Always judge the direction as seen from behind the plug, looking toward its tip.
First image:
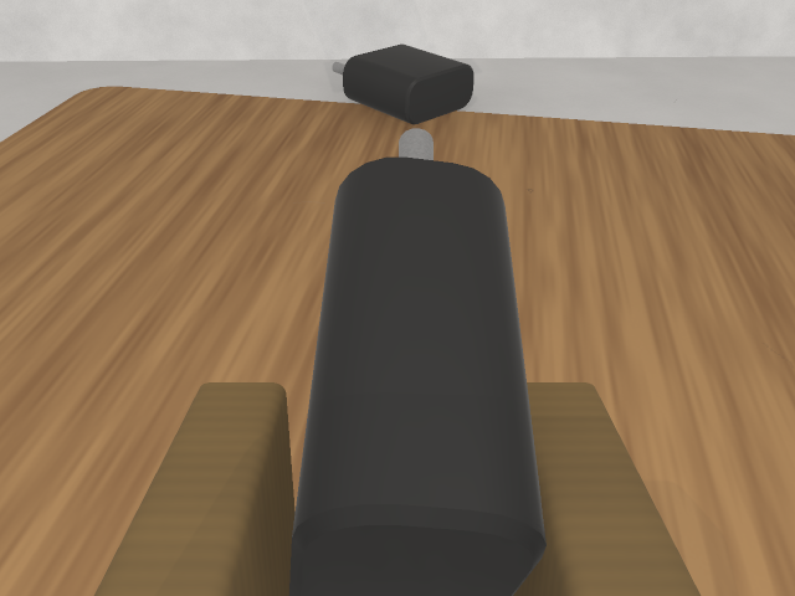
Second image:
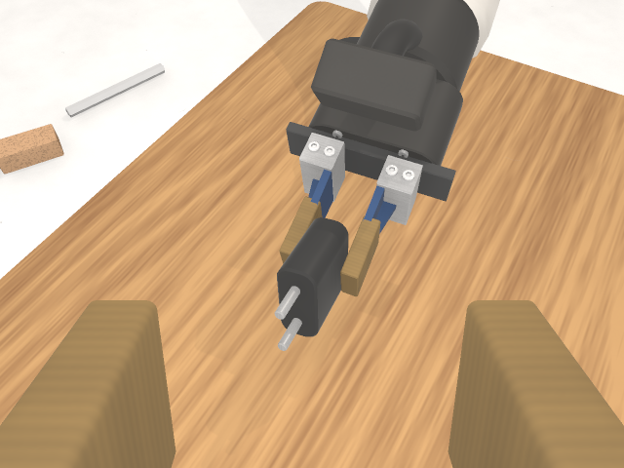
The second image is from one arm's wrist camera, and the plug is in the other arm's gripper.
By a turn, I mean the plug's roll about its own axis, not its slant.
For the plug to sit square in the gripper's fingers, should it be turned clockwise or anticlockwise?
Anticlockwise
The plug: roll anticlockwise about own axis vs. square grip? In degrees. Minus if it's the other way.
-7.6
